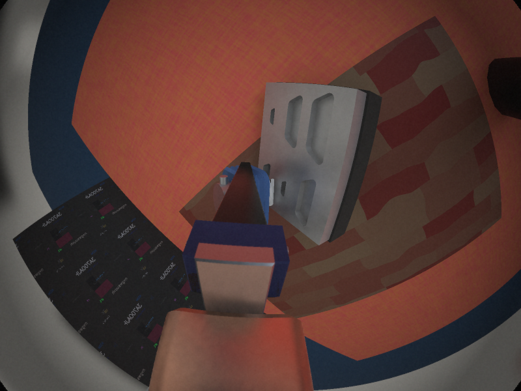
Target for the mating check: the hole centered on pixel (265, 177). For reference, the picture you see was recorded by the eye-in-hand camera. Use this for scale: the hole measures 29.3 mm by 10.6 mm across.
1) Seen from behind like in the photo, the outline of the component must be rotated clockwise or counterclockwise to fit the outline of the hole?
clockwise

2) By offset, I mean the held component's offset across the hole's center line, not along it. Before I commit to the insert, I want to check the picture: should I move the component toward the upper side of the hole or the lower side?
Move it toward the upper side in the picture.

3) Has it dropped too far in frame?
Yes

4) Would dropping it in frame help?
No

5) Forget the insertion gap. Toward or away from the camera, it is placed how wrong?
Too much toward the camera

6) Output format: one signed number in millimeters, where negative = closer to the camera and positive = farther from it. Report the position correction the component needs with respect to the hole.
6.5

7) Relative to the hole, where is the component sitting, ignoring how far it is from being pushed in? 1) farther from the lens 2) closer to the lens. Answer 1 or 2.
2
